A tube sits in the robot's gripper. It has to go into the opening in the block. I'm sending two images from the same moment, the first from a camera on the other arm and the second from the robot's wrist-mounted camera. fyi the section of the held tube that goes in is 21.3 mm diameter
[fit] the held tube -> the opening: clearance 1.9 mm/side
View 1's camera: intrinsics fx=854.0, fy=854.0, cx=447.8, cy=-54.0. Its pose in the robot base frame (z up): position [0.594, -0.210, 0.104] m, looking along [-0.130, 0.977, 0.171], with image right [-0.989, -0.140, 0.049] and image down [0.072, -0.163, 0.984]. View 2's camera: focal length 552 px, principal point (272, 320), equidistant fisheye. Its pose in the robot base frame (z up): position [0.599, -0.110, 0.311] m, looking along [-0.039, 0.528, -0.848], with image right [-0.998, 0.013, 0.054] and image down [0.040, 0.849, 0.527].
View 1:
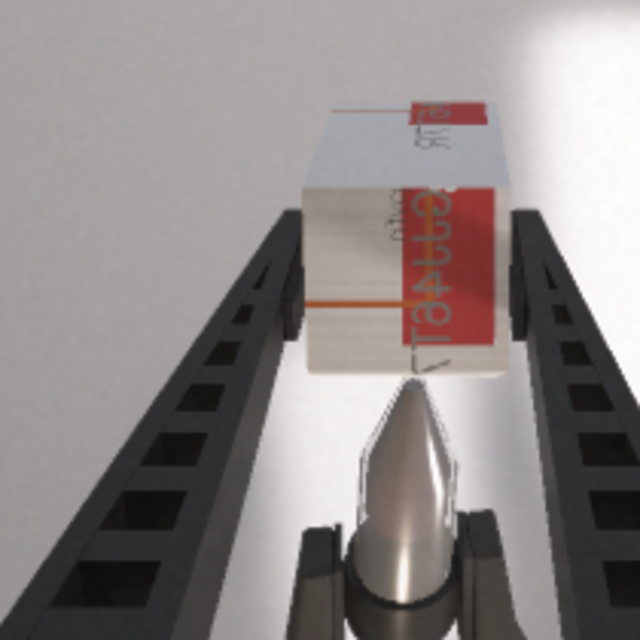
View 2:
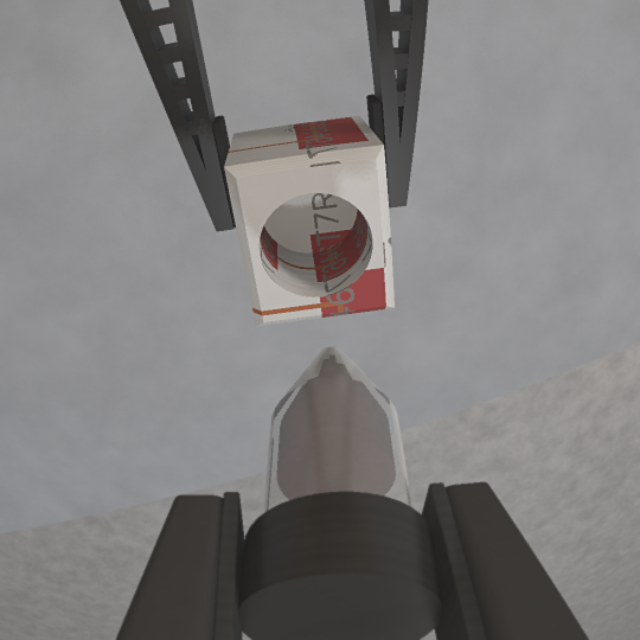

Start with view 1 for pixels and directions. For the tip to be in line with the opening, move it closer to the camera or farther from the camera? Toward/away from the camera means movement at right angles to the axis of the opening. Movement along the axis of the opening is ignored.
Closer
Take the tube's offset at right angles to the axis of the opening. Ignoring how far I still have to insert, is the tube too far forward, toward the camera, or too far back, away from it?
It's too far back.
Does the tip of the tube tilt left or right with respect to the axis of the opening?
Right
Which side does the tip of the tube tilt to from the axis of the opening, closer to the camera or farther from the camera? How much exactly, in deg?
Closer, 1 degree
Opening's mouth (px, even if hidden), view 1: (412, 314)
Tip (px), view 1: (414, 382)
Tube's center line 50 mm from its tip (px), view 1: (401, 582)
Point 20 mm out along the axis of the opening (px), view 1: (412, 407)
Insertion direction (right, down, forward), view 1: [0.00, -0.99, -0.16]
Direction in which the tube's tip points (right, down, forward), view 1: [0.06, -0.98, -0.18]
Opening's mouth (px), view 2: (316, 247)
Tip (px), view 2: (331, 357)
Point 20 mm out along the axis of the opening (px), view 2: (324, 291)
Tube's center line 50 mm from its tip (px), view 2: (339, 591)
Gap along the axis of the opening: 23.9 mm
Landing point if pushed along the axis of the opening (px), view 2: (321, 297)
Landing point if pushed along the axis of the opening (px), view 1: (413, 278)
